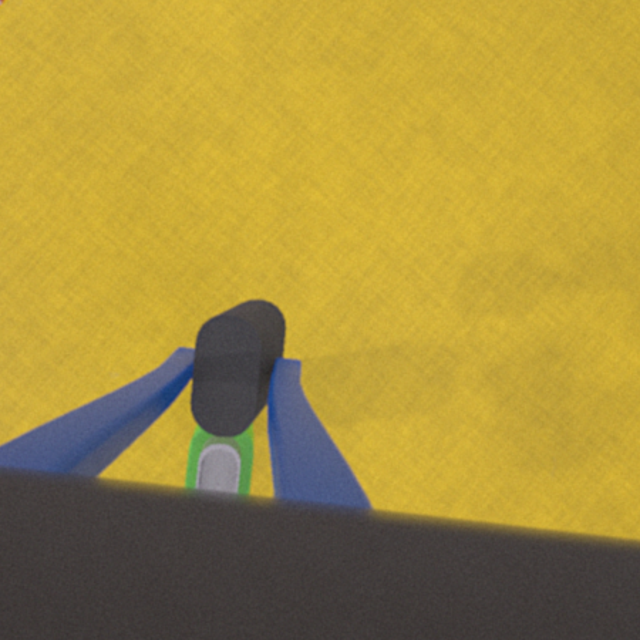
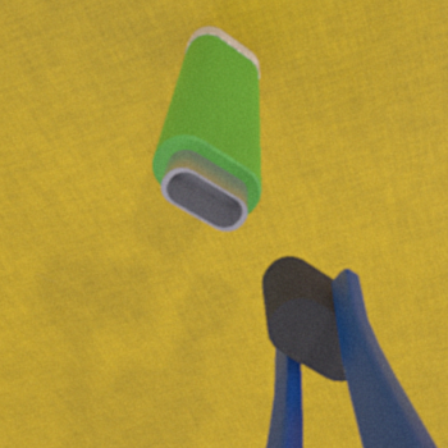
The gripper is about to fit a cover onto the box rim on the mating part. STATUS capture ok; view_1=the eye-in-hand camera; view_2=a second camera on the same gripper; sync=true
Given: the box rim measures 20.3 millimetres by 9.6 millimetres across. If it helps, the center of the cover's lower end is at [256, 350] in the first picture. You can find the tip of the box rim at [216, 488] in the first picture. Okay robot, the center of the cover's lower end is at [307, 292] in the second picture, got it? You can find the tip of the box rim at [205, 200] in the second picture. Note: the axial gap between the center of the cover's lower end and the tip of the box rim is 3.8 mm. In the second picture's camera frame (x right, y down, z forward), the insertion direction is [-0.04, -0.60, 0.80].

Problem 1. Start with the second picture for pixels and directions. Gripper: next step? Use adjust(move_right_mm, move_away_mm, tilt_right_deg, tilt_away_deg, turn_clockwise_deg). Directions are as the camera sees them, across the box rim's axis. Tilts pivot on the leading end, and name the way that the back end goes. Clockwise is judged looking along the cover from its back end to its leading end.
adjust(-23.3, -23.5, -2, 15, 0)
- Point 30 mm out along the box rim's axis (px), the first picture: [208, 540]
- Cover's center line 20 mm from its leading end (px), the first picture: [231, 371]
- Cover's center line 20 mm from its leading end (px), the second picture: [318, 331]
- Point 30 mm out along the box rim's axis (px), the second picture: [193, 285]
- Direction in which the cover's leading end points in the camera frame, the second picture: [-0.08, -0.37, 0.93]
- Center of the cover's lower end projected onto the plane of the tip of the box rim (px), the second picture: [306, 283]
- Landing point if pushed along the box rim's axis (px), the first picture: [255, 348]

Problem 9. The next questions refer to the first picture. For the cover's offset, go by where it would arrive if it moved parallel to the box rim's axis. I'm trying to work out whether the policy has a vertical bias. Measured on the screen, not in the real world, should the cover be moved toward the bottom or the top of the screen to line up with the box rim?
Bottom

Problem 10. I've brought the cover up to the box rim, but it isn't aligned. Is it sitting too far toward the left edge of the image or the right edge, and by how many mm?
The right edge, 9.0 mm

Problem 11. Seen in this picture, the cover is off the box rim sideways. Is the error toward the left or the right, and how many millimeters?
Toward the right, 9.0 mm

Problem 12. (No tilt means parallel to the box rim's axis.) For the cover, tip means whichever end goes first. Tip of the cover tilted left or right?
Right

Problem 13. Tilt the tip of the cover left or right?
Left
